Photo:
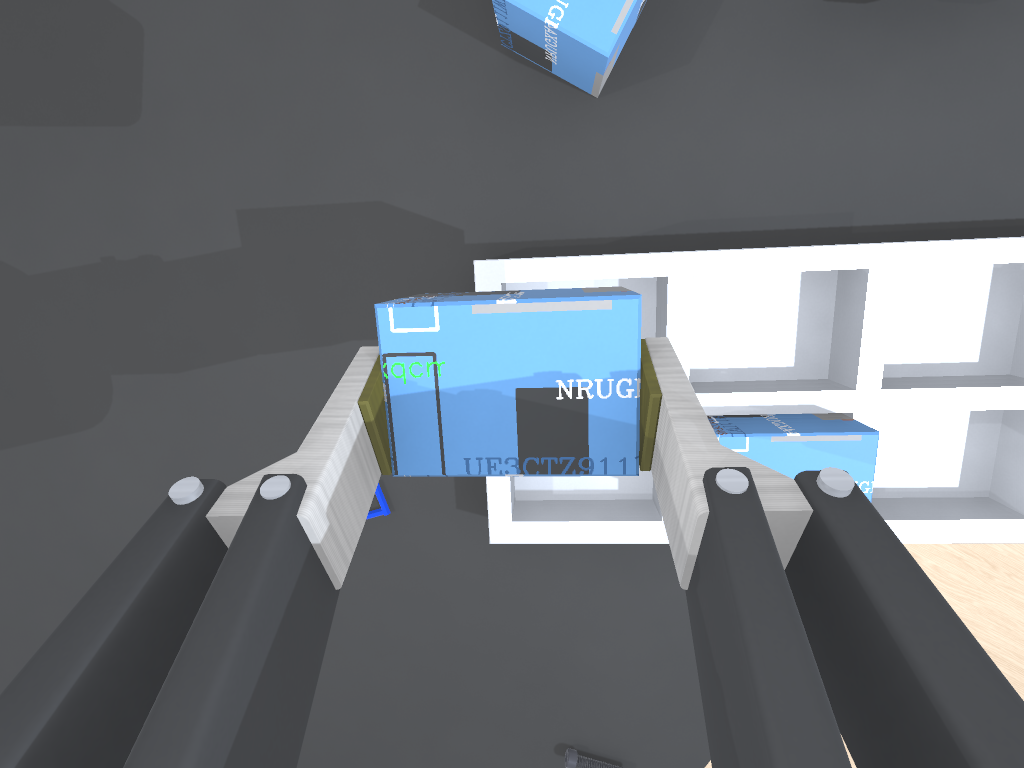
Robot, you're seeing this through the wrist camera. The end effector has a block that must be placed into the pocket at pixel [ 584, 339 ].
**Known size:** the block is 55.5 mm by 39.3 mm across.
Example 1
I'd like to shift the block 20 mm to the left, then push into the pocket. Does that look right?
Not yet. That move goes the wrong way. Shift the block 20 mm to the right. Then slide it straight in.
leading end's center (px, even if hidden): (521, 359)
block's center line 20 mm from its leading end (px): (515, 375)
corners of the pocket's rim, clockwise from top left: (501, 283), (667, 276), (665, 394), (506, 397)
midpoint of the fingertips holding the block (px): (514, 379)
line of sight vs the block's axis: 12 degrees
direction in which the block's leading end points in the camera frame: [0.09, -0.23, 0.97]
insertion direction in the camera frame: [0.07, -0.21, 0.97]
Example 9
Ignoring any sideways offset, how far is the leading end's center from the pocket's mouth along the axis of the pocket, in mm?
Hard to tell when looking along the axis: probably 37 to 56 mm. A side view would help.
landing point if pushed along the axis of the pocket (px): (528, 340)
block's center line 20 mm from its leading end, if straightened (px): (516, 374)
